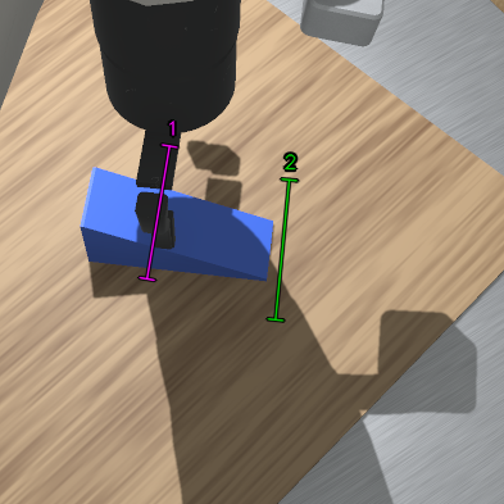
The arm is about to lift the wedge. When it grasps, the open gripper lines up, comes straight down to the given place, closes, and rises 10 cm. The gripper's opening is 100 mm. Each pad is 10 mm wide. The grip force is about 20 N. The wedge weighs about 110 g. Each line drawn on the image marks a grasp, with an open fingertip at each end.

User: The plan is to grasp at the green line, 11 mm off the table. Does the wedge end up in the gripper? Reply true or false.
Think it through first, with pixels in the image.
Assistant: Open fingertips: [275, 319] and [289, 179]
Way in: clear.
Between the pads: nothing. They close 23 mm to the side of it.
Answer: false
